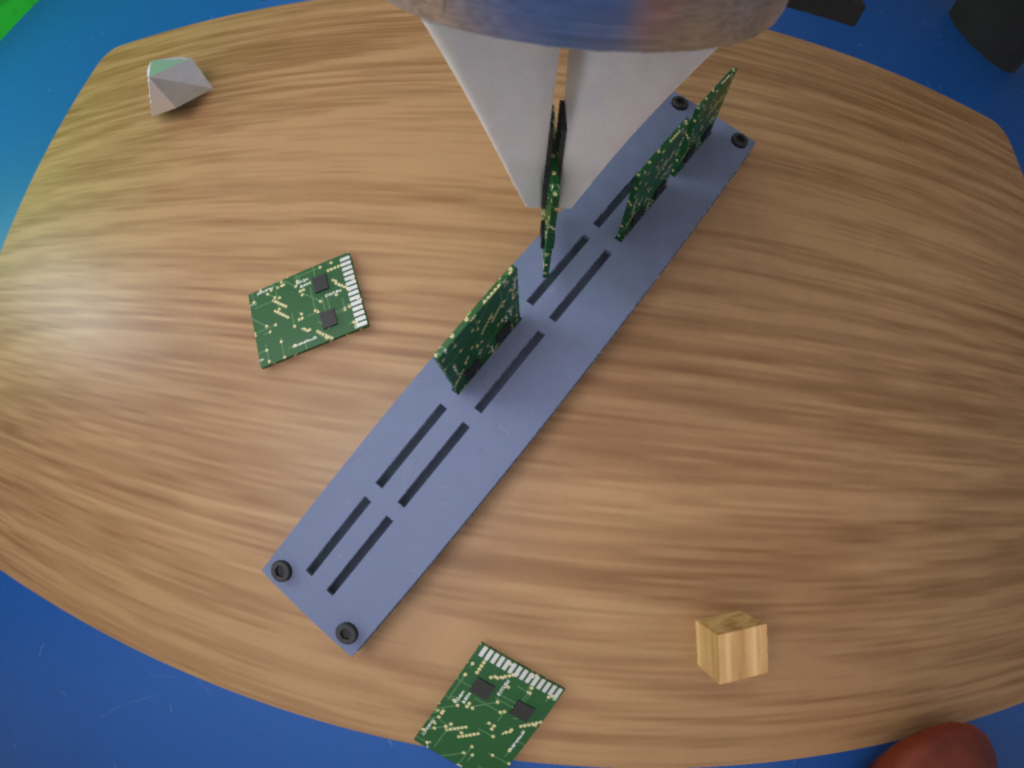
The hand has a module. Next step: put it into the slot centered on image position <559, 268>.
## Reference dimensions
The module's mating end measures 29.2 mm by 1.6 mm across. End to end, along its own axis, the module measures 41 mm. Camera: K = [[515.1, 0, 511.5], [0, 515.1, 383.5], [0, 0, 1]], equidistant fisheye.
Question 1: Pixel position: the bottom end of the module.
(544, 234)
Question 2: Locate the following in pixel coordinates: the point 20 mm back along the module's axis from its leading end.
(548, 196)
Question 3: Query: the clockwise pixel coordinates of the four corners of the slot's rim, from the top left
(583, 233), (590, 238), (532, 305), (525, 300)
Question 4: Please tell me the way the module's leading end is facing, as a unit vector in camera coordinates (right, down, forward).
[0.00, 0.25, 0.97]
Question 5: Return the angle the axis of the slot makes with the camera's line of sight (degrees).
26
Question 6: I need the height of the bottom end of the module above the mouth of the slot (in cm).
1.05
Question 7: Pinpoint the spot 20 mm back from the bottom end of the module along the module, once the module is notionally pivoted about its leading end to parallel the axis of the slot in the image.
(545, 198)
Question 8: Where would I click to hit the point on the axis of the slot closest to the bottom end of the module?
(560, 253)
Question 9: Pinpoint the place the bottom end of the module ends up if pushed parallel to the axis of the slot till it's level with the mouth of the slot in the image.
(543, 251)
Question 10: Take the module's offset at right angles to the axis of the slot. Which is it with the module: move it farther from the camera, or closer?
Move it closer to the camera, 5.7 mm.
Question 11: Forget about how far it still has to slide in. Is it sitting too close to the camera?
No
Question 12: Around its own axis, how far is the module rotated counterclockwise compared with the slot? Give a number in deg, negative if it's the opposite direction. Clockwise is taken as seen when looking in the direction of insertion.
39
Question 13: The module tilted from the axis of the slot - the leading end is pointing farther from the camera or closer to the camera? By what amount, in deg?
1° closer
